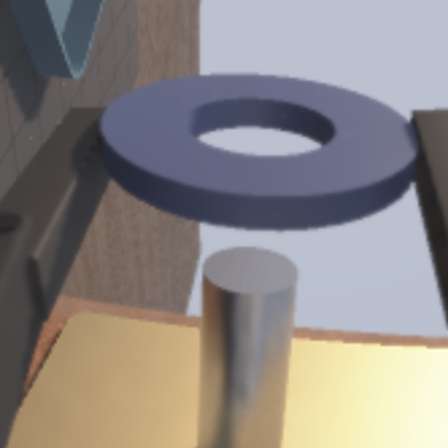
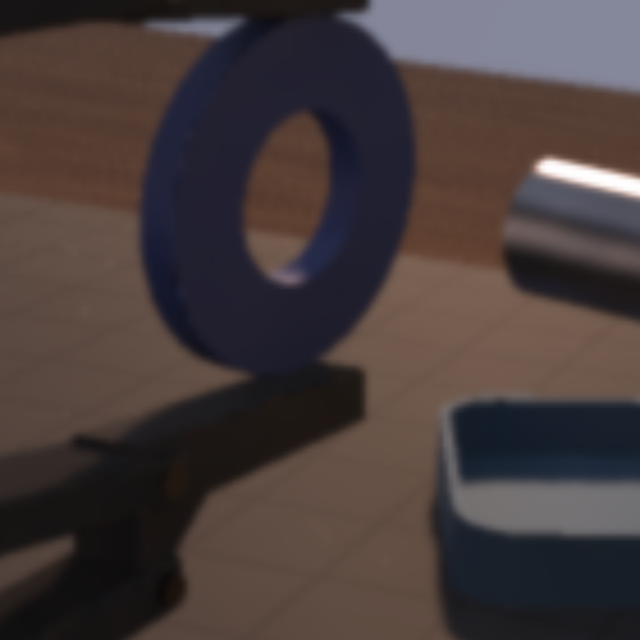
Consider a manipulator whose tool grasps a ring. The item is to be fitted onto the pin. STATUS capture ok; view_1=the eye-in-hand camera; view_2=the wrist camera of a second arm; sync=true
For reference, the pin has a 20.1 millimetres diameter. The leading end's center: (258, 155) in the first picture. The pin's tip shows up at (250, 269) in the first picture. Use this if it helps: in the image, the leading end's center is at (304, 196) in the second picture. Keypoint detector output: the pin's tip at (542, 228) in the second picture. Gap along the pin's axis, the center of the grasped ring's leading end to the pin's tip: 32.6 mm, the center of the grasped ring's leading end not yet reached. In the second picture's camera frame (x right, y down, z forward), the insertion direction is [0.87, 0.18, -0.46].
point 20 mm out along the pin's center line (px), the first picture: (256, 183)
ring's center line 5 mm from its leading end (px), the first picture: (260, 130)
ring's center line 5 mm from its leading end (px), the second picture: (278, 190)
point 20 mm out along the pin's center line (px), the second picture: (436, 203)
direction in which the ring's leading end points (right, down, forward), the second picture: [0.89, 0.17, -0.43]
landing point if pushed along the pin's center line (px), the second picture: (479, 238)
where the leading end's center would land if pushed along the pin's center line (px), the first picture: (248, 309)
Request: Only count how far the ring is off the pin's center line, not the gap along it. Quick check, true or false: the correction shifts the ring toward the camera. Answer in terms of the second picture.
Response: False
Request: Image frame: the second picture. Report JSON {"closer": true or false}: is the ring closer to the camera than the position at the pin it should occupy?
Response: {"closer": true}
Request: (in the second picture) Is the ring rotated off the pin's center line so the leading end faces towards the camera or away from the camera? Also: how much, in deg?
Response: away, 2°
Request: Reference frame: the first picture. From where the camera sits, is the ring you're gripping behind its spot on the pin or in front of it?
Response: In front
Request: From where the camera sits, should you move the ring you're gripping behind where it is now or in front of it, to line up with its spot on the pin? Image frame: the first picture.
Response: Behind
